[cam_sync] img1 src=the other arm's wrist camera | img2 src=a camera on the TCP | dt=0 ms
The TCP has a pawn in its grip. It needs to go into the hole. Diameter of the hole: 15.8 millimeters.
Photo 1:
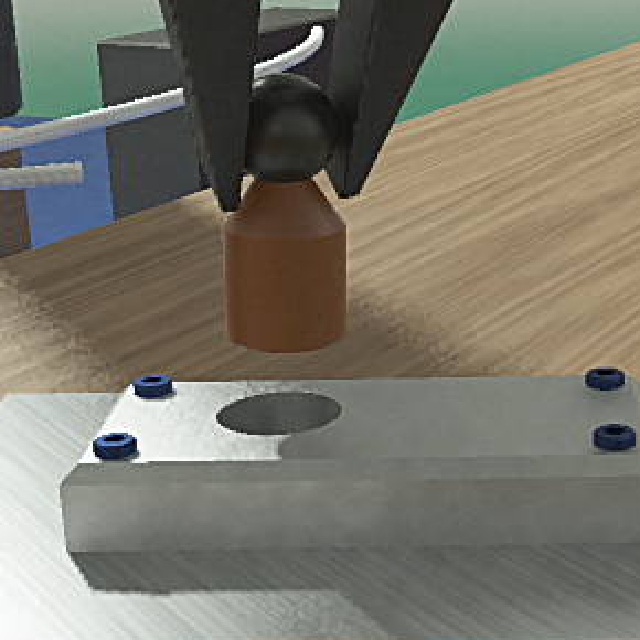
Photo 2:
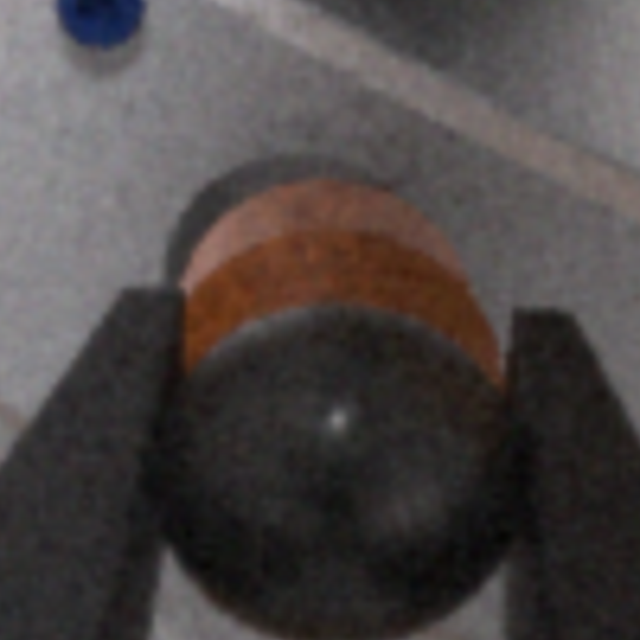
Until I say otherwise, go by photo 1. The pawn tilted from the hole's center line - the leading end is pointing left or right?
Left

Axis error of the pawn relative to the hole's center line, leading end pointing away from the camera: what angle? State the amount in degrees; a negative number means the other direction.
-1

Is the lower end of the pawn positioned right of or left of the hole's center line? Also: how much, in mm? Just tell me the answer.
Right, 1.5 mm

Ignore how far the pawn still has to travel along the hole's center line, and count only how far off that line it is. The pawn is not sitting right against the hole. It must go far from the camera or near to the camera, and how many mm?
Near to the camera, by 1.0 mm.

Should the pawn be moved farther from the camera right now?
No
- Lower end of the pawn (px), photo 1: [286, 336]
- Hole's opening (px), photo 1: [279, 412]
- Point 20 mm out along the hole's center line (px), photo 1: [269, 260]
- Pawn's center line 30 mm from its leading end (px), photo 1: [281, 98]
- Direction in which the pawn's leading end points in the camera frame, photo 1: [-0.02, 0.96, 0.28]
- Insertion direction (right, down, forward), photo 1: [0.01, 0.95, 0.30]
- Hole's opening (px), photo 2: [298, 283]
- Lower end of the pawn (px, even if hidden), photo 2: [325, 316]
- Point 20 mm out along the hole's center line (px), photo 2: [280, 374]
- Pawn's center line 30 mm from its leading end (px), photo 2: [340, 512]
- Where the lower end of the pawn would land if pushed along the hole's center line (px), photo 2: [329, 277]
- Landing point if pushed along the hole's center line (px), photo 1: [291, 409]

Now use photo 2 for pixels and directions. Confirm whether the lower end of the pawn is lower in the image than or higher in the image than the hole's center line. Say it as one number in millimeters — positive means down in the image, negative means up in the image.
-0.4
